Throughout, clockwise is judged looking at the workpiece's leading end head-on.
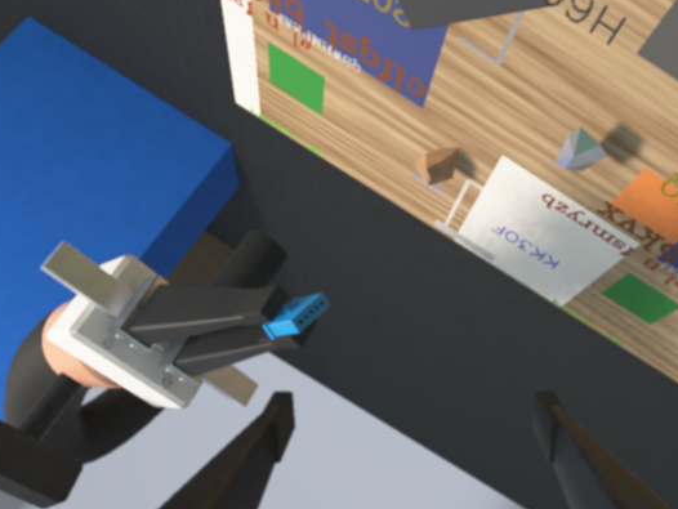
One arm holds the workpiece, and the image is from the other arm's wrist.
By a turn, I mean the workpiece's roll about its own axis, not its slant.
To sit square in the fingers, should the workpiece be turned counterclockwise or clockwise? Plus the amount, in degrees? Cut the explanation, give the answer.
18° counterclockwise
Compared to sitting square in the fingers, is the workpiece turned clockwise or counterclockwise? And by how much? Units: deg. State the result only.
18° clockwise
